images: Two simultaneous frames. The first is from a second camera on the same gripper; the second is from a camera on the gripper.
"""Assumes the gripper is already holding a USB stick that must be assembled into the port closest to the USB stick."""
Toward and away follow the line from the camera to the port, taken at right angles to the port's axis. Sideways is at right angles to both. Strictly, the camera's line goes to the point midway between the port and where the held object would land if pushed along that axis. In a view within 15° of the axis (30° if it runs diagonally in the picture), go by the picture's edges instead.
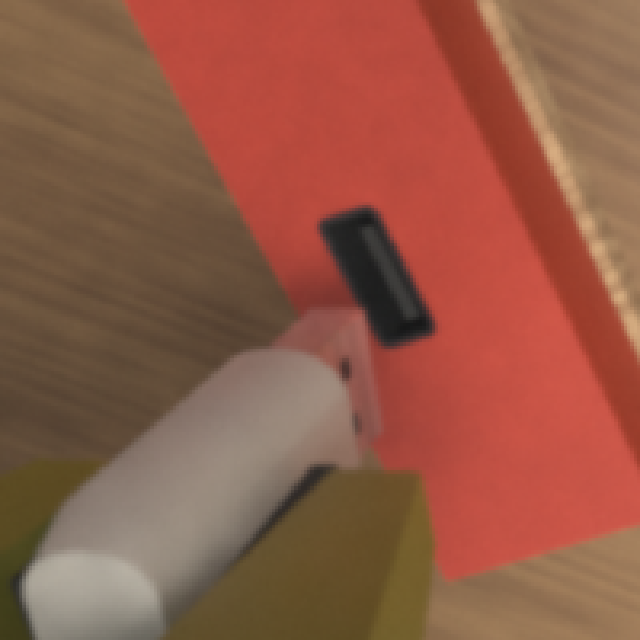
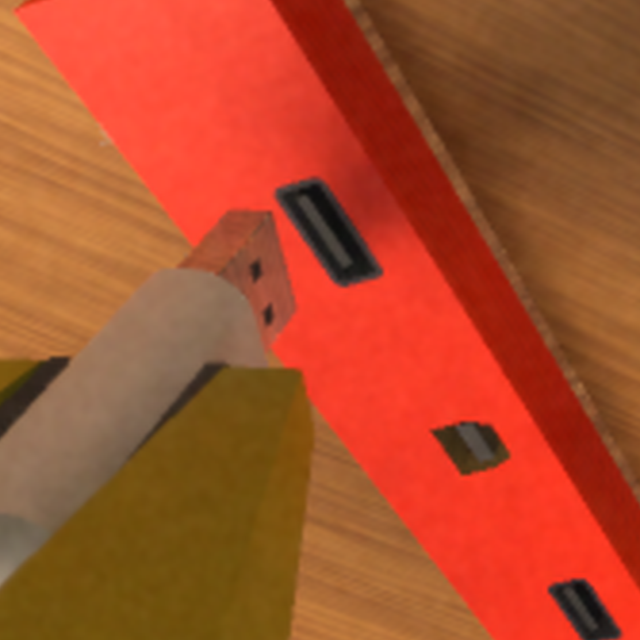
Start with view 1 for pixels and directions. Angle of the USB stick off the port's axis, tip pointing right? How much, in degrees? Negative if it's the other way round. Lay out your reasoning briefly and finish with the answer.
Tip at (348, 370)
30 mm back along its center line: (188, 538)
If it were straight, that would be at (161, 527)
The difference has a component of 23.6 px right
At about 14.38 px/mm, that's 23.6 / 14.38 = 1.6 mm
Its back end leans asin(1.6 / 30) = 3° that way, so its tip points left
Final answer: -3
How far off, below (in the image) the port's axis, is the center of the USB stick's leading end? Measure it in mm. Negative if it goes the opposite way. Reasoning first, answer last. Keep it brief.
Tip at (348, 370), port at (378, 278)
Gap along the axis ≈ 12.0 mm
Pushed straight in, it lands at (401, 325)
Its miss has a component of 48.2 px down in the image
Scale that way ≈ 9.99 px/mm
Offset = 48.2 / 9.99 = 4.8 mm
Final answer: 4.8
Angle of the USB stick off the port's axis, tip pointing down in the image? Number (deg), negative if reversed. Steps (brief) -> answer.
Tip at (348, 370)
30 mm back along its center line: (188, 538)
If it were straight, that would be at (161, 527)
The difference has a component of 11.7 px down in the image
At about 13.11 px/mm, that's 11.7 / 13.11 = 0.9 mm
Its back end leans asin(0.9 / 30) = 2° that way, so its tip points up in the image
Final answer: -2
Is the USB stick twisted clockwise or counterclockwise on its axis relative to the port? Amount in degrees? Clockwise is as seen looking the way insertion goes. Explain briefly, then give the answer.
Across its tip, its midline runs from (322, 370) to (374, 371)
Matched to the port, that would run from (325, 378) to (371, 363)
So it's rolled about 20° clockwise
Final answer: 20 degrees clockwise
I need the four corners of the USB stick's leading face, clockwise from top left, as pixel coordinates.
(310, 307), (363, 308), (384, 431), (333, 430)
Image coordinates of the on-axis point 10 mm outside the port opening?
(332, 312)
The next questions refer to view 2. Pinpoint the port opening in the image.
(329, 233)
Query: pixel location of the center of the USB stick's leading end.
(264, 259)
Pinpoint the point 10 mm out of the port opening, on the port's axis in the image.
(298, 286)
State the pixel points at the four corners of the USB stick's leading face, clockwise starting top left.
(228, 206), (273, 210), (299, 309), (256, 306)
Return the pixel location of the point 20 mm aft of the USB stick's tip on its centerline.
(166, 384)
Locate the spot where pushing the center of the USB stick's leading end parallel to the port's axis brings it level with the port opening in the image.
(305, 196)
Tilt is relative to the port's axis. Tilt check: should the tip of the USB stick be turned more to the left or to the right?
left
